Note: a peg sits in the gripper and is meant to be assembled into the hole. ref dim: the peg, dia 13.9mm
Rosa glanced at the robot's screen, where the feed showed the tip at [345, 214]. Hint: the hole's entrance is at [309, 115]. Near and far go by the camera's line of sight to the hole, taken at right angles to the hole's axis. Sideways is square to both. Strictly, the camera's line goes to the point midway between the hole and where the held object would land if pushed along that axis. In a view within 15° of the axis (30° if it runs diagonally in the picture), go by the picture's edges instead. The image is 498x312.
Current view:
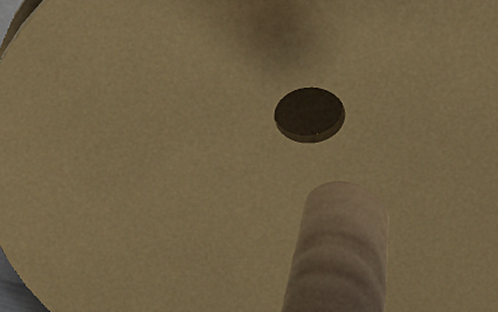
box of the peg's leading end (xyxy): [308, 183, 384, 245]
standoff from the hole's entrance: 30.7 mm
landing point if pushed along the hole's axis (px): [312, 116]
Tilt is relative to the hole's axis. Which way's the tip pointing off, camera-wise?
Away from the camera.
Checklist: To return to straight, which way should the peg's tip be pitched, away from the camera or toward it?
The tip should be pitched 12° toward the camera.
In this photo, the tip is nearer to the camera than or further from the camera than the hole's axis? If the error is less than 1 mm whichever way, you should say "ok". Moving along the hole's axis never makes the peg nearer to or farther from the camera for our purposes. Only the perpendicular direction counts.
ok
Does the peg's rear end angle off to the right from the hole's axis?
no
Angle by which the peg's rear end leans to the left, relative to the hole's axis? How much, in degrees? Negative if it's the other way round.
13
